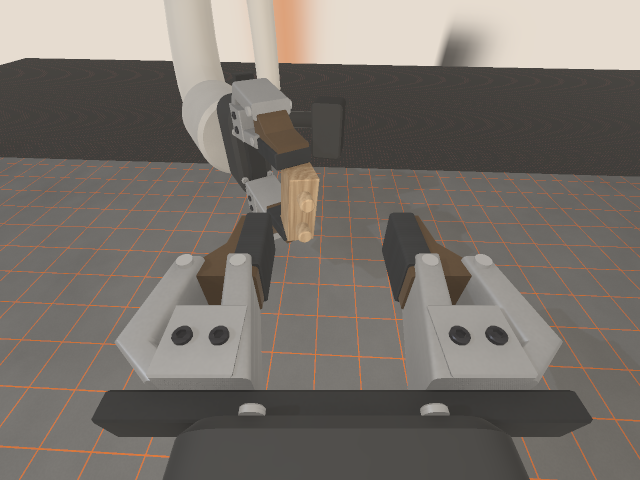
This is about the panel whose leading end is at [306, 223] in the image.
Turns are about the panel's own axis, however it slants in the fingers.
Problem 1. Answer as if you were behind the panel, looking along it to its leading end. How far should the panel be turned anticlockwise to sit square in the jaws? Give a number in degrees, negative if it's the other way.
-6
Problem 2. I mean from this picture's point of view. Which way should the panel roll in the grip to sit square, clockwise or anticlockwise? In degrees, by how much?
anticlockwise, 6 degrees
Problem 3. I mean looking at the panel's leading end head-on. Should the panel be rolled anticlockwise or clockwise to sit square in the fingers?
anticlockwise
